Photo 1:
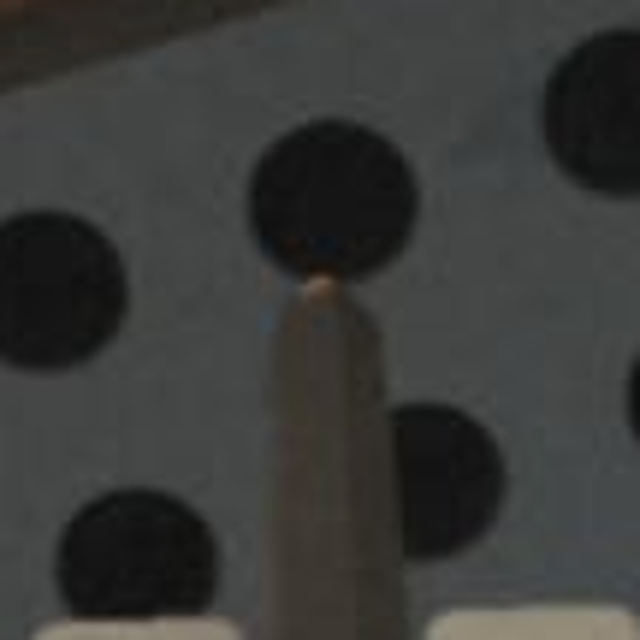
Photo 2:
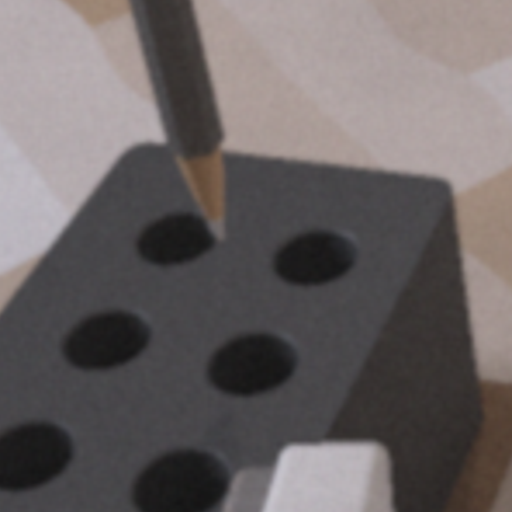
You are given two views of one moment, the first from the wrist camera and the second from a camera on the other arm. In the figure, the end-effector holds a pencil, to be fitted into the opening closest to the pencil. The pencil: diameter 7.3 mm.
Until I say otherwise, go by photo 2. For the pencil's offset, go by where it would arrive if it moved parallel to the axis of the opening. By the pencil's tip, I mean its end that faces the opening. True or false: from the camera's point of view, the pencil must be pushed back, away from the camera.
False
